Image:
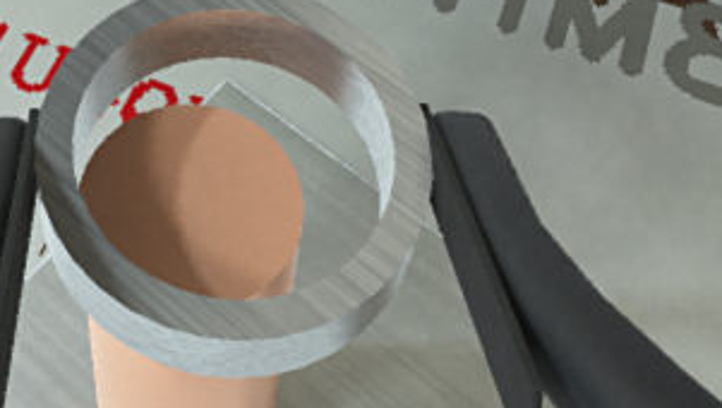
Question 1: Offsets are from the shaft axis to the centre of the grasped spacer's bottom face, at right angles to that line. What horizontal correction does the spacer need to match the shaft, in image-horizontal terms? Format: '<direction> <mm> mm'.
left 3.4 mm

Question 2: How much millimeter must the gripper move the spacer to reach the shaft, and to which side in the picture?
3.4 mm to the left

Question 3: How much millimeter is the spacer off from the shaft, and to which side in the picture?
3.4 mm to the right

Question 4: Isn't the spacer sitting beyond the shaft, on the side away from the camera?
Yes

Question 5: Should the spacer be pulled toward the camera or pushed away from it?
pulled

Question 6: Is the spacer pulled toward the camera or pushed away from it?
pushed
